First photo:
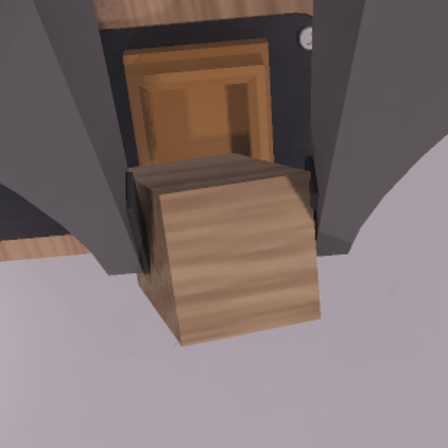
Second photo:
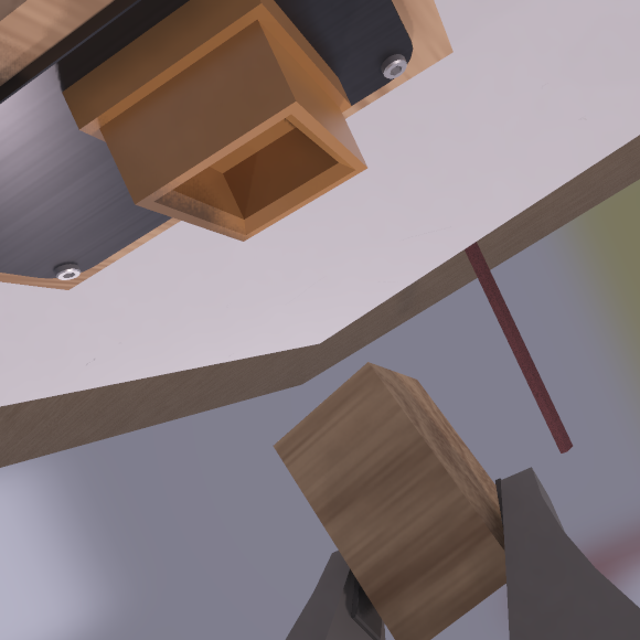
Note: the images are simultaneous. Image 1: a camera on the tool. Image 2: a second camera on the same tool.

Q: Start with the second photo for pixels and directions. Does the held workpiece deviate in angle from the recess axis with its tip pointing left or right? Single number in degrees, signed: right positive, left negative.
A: -9
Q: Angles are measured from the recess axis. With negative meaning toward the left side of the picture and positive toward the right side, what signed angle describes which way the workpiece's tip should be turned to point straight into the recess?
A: +9°
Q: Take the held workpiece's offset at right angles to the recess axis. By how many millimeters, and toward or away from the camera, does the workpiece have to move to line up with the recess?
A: 3.7 mm toward the camera.
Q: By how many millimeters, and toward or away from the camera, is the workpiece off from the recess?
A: 3.7 mm away from the camera.
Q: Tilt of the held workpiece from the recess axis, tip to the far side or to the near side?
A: Far side
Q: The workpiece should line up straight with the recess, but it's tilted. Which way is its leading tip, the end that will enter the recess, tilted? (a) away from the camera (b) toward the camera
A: a
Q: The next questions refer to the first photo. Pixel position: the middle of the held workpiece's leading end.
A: (185, 220)
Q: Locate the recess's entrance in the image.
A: (203, 139)
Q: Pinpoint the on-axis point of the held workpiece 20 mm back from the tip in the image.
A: (211, 237)
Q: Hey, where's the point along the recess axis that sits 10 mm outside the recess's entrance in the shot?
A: (204, 152)
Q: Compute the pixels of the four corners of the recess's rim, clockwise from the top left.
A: (148, 93), (248, 84), (254, 182), (162, 190)
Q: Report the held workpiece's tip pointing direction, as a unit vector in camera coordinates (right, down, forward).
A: [-0.29, -0.35, 0.89]
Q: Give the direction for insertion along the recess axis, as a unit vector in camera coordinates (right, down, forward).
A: [-0.06, -0.57, 0.82]
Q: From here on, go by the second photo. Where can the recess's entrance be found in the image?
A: (265, 184)
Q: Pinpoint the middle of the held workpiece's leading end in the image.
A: (350, 409)
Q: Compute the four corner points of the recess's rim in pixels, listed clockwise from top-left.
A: (172, 198), (286, 126), (343, 172), (248, 228)
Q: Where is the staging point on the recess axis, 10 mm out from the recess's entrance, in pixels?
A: (288, 234)
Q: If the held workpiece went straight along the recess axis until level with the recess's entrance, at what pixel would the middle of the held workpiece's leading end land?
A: (252, 199)
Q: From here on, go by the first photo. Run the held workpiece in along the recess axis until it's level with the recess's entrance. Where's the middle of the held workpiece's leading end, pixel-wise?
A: (186, 151)
